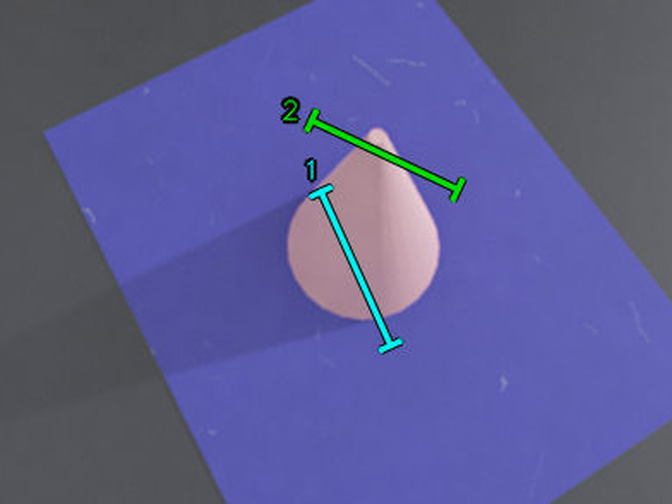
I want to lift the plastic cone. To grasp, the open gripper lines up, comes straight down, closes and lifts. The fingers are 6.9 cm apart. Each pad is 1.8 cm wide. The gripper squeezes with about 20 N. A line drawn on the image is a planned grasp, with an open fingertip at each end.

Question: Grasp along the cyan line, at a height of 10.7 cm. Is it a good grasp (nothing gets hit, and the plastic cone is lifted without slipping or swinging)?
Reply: No
